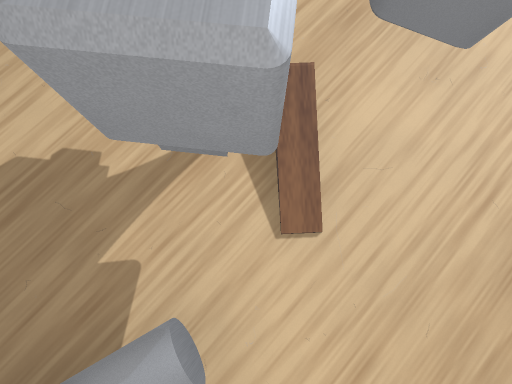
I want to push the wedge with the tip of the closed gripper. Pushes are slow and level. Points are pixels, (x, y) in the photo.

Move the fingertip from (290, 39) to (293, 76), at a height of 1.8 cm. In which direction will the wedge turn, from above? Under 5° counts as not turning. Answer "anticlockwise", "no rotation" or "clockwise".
no rotation
